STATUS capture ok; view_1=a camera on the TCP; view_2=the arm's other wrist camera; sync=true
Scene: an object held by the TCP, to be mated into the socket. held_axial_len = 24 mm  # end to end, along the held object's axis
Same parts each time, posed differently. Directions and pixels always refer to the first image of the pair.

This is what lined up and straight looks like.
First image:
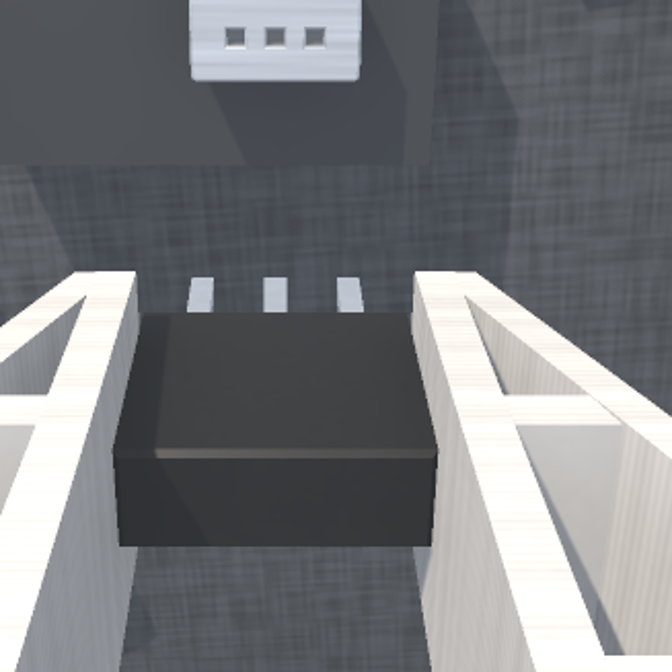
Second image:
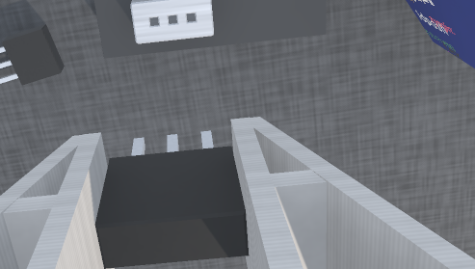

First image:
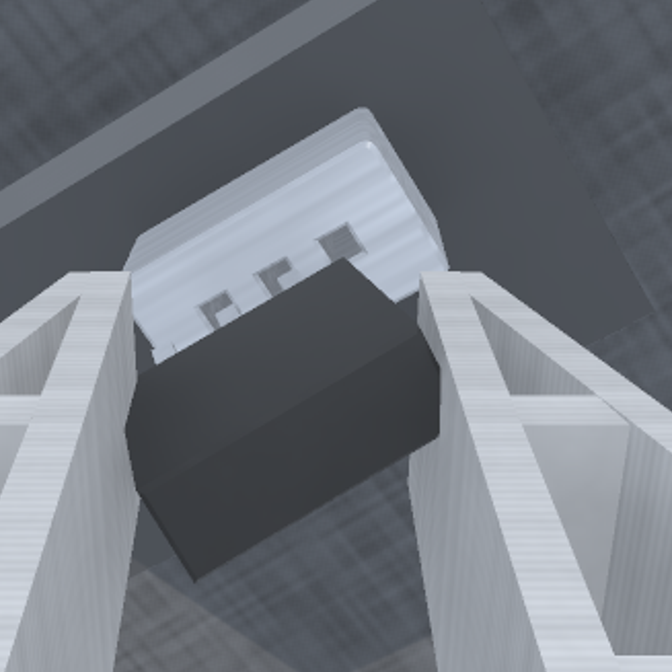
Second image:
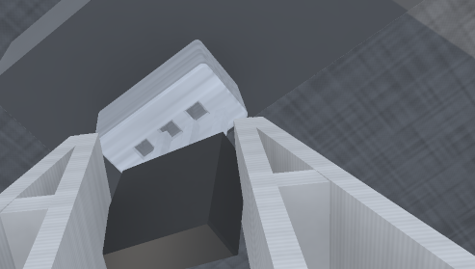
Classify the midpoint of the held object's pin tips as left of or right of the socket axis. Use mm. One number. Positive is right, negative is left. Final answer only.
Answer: -3
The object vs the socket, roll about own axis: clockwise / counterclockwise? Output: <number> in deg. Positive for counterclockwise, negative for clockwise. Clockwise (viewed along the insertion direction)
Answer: -5
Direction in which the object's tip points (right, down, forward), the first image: [-0.21, -0.19, 0.96]
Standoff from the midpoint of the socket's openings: 2 mm

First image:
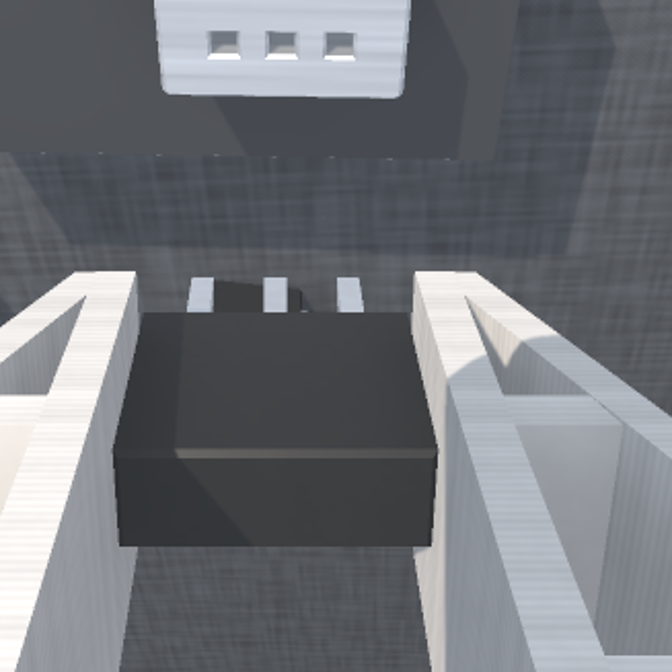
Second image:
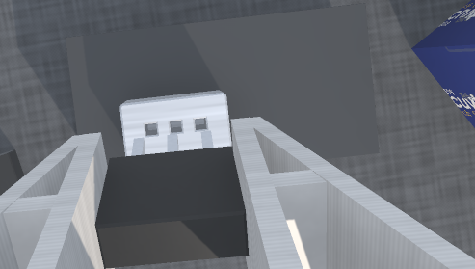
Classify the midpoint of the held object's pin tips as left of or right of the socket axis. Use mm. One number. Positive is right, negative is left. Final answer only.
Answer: 0
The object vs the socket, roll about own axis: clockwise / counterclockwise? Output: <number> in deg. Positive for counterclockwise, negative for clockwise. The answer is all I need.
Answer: 0
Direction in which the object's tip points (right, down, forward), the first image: [0.00, -0.39, 0.92]
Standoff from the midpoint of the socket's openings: 27 mm
